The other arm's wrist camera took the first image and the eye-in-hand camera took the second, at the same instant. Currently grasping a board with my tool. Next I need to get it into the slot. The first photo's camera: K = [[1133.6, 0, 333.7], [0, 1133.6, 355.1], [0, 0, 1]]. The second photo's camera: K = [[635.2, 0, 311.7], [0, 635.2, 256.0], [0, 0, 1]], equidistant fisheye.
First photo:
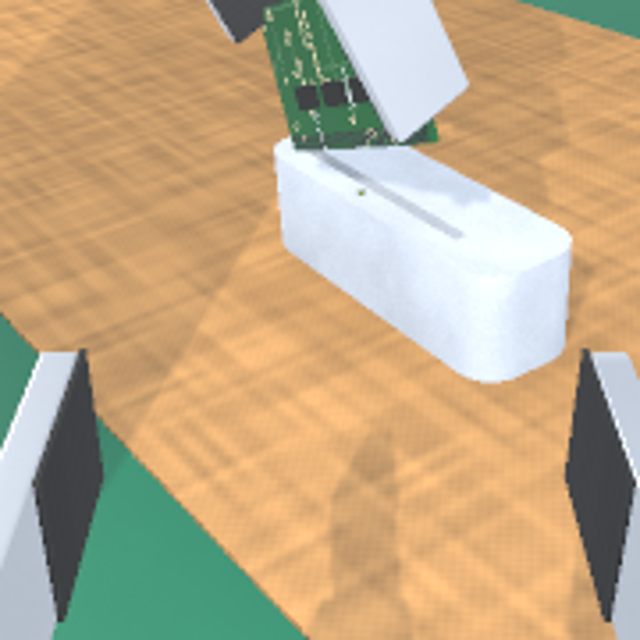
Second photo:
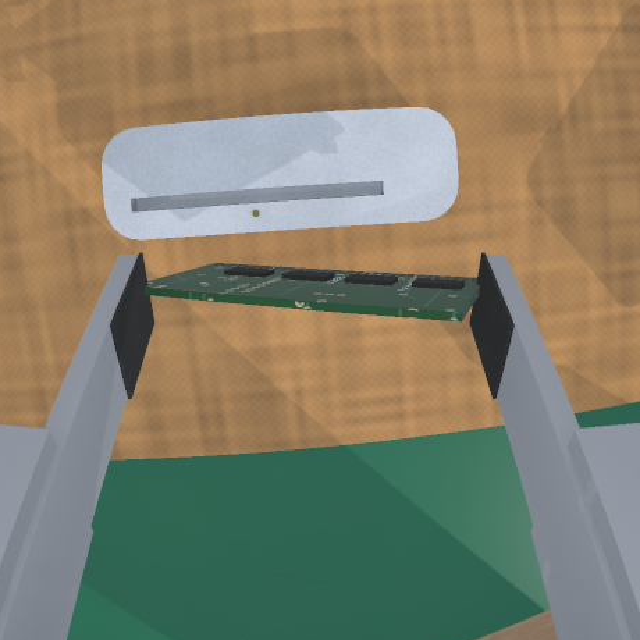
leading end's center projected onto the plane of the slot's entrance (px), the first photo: x=363, y=240
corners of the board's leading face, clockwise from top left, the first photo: x=296, y=151, x=302, y=150, x=436, y=142, x=429, y=144
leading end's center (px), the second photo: x=340, y=273
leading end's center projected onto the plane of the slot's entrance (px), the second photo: x=337, y=260

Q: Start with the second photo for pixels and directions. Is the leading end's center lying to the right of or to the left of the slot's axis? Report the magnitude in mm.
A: 21.9 mm right
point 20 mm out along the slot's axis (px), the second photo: x=246, y=198

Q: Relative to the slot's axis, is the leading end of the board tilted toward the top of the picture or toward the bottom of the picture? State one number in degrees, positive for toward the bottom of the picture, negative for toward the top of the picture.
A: -0.9
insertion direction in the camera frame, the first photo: [0.06, 0.82, 0.57]
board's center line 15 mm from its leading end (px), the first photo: x=342, y=80
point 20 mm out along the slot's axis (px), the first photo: x=373, y=113
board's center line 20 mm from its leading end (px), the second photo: x=308, y=288

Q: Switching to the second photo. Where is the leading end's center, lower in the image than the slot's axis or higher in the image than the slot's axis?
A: lower

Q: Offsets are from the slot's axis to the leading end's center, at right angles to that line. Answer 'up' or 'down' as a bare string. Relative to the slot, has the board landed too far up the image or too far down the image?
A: down
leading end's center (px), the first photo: x=358, y=147

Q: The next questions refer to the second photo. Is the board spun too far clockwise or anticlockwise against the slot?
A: clockwise

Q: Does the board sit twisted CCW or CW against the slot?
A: It sits twisted 3.7° CW.
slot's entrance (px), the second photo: x=254, y=195
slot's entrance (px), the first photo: x=376, y=187
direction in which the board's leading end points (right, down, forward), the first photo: [0.25, 0.93, 0.27]

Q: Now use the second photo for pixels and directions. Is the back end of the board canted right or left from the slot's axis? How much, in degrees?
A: 21.4° left

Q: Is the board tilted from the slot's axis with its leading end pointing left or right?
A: right

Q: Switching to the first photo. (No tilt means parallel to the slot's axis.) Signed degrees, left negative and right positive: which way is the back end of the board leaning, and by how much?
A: -11.5°

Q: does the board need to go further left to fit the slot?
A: no

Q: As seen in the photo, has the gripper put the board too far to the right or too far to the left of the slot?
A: It has put it too far to the left.
